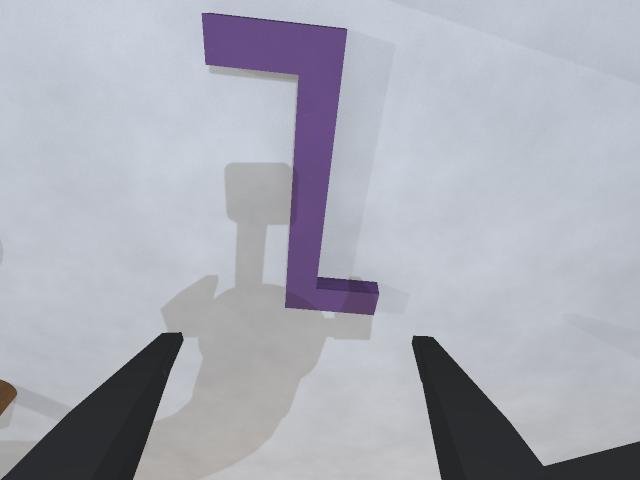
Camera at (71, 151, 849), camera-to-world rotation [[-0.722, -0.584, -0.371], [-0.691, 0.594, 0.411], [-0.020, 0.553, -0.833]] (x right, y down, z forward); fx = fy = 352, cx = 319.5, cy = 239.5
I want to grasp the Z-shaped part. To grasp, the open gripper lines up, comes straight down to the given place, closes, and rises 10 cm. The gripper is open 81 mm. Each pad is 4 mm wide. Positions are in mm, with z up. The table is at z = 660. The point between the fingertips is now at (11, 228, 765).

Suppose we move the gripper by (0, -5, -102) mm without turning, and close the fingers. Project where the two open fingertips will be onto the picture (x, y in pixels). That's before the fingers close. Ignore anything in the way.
(247, 196) and (384, 197)

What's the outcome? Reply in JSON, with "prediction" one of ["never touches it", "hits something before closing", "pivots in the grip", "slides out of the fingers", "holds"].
{"prediction": "holds"}

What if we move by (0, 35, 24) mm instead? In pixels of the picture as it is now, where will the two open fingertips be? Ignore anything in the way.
(103, 441) and (341, 445)

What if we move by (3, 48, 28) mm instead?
(73, 463) and (310, 468)

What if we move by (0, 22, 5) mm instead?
(146, 376) and (367, 379)
